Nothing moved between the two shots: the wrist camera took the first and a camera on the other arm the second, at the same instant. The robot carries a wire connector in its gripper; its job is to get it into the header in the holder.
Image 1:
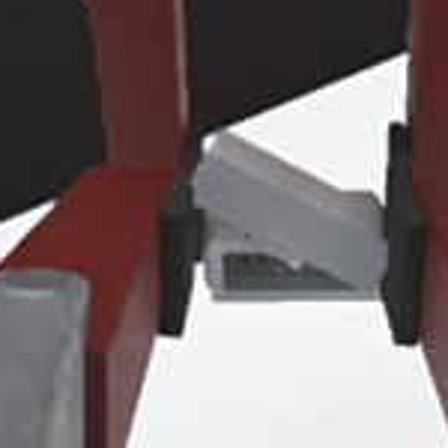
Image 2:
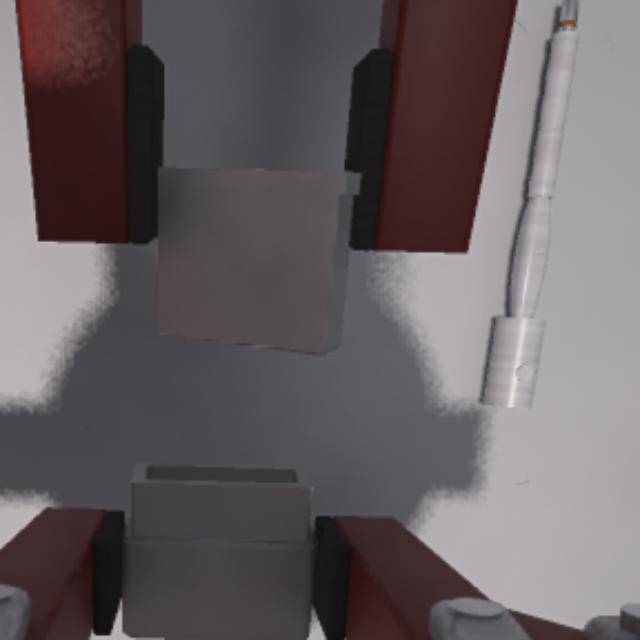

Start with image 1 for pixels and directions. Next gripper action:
Turn the wire connector 28.3 degrees counterclockwise, as seen from its tail end. Shift the wire connector 1.7 mm right and 17.8 mm down in the image. Then push it straight in.
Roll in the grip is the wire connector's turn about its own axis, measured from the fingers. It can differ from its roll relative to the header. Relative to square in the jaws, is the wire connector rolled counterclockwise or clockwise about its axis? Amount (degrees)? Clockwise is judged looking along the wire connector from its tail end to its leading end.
Clockwise, 25.8 degrees
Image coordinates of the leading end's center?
[288, 184]
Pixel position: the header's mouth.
[297, 271]
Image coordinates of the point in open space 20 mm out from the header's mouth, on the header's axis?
[301, 321]
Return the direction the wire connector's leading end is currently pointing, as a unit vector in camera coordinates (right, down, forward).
[0.00, -0.25, 0.97]
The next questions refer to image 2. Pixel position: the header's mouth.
[221, 474]
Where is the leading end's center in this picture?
[245, 341]
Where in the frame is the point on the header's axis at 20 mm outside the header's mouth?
[227, 330]
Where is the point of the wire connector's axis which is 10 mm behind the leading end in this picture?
[250, 246]
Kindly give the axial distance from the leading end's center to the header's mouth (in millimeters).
22.1 mm
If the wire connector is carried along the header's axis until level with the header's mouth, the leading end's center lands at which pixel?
[236, 524]
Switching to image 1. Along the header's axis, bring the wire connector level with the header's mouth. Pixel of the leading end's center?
[285, 147]
